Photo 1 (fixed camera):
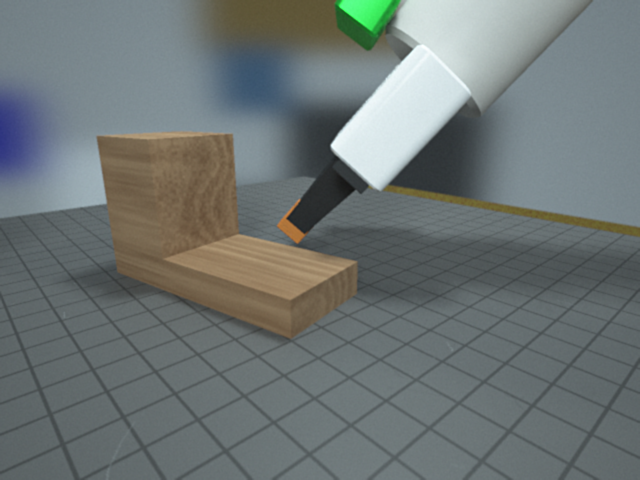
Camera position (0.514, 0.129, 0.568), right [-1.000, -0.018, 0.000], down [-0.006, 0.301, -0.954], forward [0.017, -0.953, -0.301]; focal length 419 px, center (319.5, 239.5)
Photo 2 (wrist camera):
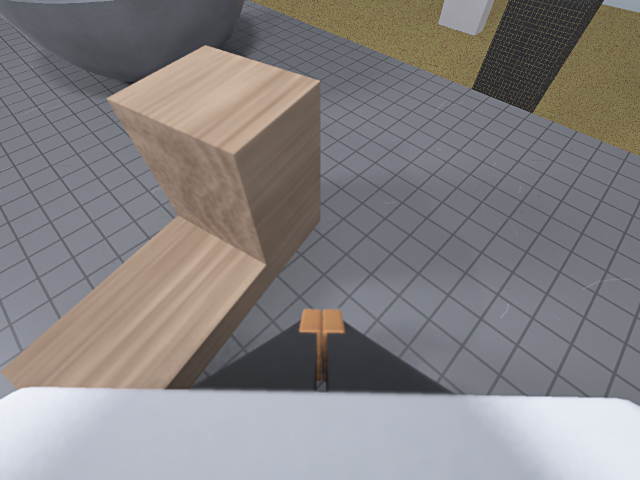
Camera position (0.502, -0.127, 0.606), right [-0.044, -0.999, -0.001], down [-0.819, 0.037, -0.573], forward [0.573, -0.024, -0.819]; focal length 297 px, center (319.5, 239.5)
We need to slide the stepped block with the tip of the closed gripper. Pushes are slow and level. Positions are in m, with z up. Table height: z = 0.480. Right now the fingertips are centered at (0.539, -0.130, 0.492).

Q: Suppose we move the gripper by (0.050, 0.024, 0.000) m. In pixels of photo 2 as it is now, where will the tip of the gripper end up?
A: (267, 229)

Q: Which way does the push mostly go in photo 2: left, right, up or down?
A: up

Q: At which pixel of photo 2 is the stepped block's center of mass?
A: (217, 216)

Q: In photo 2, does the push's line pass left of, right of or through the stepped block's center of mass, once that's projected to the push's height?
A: Right of it

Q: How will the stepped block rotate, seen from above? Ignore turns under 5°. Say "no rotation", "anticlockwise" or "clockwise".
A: anticlockwise

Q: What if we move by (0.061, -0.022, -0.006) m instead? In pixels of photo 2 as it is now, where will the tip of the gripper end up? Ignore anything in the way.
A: (358, 216)
